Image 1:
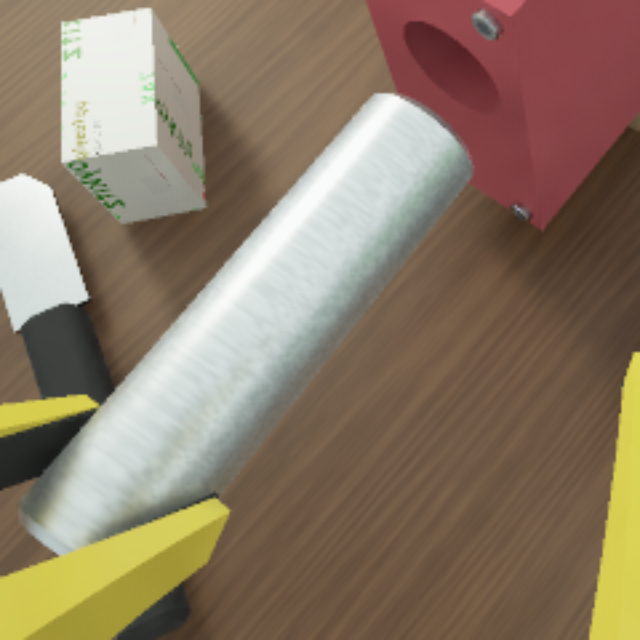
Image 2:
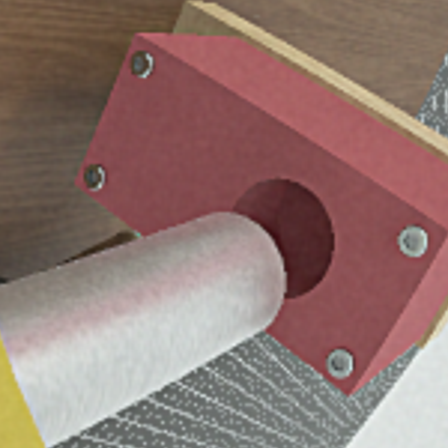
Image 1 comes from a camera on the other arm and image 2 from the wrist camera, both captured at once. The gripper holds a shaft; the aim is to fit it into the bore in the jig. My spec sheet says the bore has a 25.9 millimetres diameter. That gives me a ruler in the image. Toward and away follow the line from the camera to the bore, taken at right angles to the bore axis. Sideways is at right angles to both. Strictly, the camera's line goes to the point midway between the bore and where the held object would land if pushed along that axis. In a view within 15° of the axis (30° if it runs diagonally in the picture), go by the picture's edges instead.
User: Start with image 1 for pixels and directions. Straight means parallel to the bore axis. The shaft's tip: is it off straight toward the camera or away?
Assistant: Away, by 2.2°.

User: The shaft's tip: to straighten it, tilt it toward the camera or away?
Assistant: Toward, by 2.2°.

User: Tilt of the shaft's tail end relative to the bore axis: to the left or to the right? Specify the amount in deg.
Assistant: right, 2.4 degrees

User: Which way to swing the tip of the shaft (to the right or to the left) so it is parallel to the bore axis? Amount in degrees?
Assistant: right, 2.4 degrees

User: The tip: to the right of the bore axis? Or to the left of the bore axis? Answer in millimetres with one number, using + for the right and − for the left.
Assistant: 4.9

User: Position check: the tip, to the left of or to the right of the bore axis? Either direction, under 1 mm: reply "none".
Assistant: right
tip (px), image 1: (427, 131)
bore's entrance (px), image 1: (451, 68)
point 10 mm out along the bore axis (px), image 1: (421, 101)
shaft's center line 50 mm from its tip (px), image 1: (267, 324)
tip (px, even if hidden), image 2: (233, 273)
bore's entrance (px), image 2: (279, 239)
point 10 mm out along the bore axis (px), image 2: (257, 247)
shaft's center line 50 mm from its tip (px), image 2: (74, 344)
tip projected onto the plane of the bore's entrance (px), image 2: (267, 260)
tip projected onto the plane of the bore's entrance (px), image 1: (472, 81)
